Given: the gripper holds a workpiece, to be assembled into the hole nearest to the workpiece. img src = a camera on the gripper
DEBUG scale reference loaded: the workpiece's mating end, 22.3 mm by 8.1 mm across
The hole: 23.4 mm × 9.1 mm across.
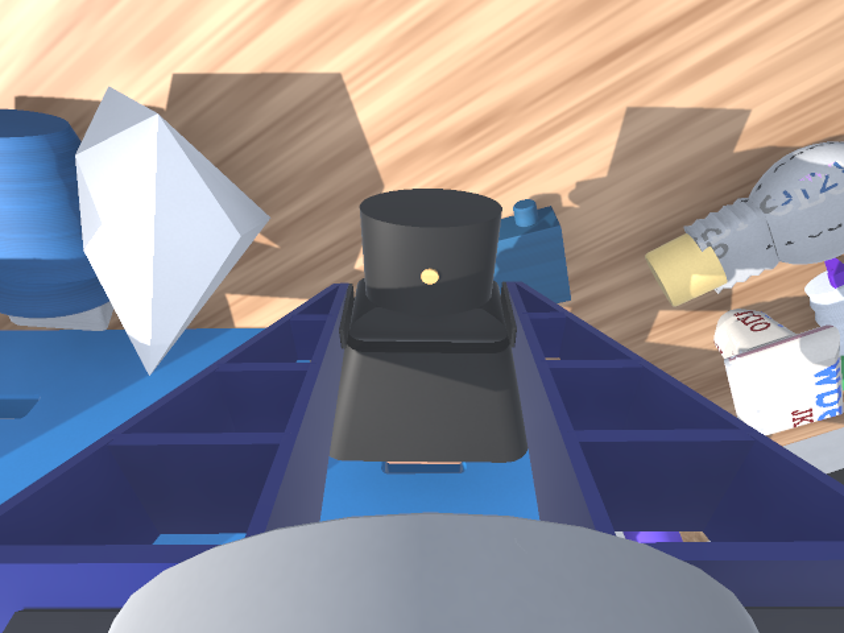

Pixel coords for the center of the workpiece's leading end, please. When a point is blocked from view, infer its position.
(424, 452)
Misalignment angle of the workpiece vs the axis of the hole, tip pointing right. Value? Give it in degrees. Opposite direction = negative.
-2
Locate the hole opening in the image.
(423, 458)
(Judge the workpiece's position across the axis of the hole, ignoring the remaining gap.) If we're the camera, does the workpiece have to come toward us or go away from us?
away from us
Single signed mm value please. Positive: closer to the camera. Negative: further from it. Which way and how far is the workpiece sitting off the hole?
1.2
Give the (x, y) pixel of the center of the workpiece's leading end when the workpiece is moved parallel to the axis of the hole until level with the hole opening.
(424, 461)
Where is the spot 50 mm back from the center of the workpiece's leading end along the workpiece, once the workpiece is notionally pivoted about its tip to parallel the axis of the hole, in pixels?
(421, 320)
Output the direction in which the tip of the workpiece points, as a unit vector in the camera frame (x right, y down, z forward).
[-0.01, 0.77, 0.64]
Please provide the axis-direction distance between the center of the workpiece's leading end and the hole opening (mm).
4.2 mm
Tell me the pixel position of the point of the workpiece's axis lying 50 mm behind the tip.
(427, 326)
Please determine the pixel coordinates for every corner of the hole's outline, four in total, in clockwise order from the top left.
(386, 446), (461, 445), (463, 470), (384, 471)
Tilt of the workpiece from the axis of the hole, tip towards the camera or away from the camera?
away
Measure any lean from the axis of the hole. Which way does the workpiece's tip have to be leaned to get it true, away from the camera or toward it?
Toward
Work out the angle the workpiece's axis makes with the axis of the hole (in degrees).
3 degrees
